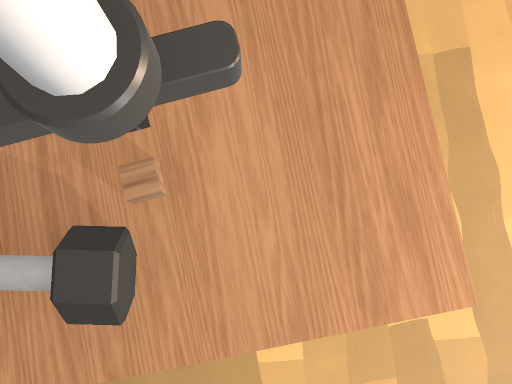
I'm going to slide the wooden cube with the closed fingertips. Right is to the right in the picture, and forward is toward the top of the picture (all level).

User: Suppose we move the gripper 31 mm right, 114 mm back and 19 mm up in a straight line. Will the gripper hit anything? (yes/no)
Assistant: yes
